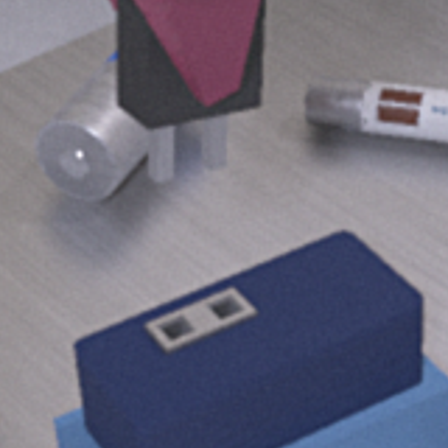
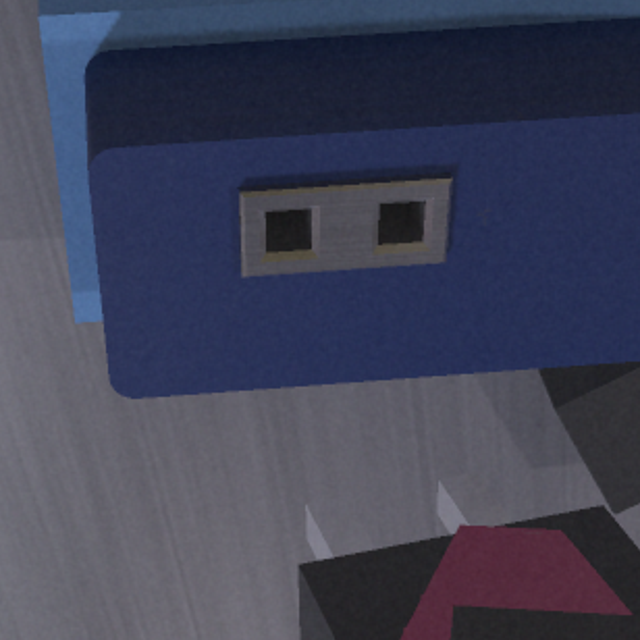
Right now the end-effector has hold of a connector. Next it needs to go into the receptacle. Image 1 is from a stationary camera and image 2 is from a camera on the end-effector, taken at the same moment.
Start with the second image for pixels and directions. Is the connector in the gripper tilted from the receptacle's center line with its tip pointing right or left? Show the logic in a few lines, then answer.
Tip at (392, 505)
10 mm back along its center line: (432, 571)
If it were straight, that would be at (412, 584)
The difference has a component of 23.0 px right
At about 12.28 px/mm, that's 23.0 / 12.28 = 1.9 mm
Its rear end leans asin(1.9 / 10) = 11° that way, so its tip points left
Answer: left

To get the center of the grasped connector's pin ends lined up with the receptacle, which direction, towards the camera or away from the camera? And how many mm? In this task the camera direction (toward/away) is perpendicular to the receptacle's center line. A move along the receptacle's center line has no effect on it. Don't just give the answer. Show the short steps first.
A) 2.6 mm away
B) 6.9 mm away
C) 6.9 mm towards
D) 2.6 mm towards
The second image: tip at (392, 505), receptacle at (346, 230)
The first image: tip at (187, 171), receptacle at (201, 317)
Let g be the gap along the axis, d the offset away from the second image's camera, and s the offset to the right in the second image
s ≈ -2.5 mm
In the second image it looks 23.6 mm out along the axis: 0.53 g + 0.85 d + 0.01 s = 23.6
In the first image it looks 28.8 mm out along the axis: 0.77 g - 0.49 d + 0.42 s = 28.8
Solving: g = 40.4 mm, d = 2.6 mm
Answer: D

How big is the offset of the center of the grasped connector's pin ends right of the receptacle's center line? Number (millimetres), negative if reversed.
-2.5

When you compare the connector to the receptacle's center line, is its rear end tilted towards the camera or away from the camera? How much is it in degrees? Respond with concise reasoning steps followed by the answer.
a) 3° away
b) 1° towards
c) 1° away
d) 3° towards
If it were straight, the connector would be seen about 42° from end-on
It's seen about 39° from end-on
Its rear end leans 42 - 39 = 3° towards the camera, so its tip points away from the camera
Answer: d
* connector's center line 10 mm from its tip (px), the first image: (188, 125)
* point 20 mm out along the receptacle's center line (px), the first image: (194, 242)
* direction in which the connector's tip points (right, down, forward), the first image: [-0.02, 0.91, 0.42]
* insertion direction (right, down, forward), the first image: [0.07, 0.82, 0.57]
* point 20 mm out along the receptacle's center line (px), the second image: (376, 338)
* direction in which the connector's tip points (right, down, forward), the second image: [-0.26, -0.57, 0.78]
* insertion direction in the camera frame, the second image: [-0.10, -0.67, 0.73]
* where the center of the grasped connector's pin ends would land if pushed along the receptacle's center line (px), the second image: (329, 258)
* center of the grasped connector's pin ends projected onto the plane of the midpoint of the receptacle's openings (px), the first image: (201, 328)
